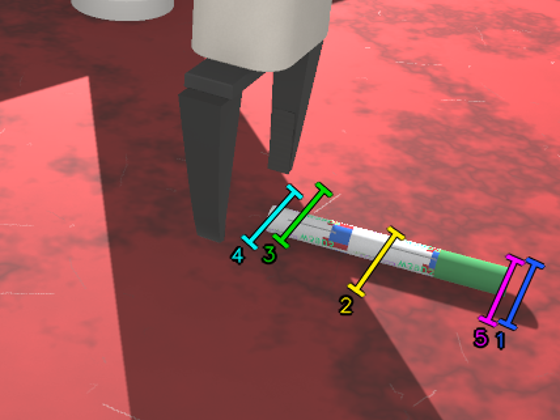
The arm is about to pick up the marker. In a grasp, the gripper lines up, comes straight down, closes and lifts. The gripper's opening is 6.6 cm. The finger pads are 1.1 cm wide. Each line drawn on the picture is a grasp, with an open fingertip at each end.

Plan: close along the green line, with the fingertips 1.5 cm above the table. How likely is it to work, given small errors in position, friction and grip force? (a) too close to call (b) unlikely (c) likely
b
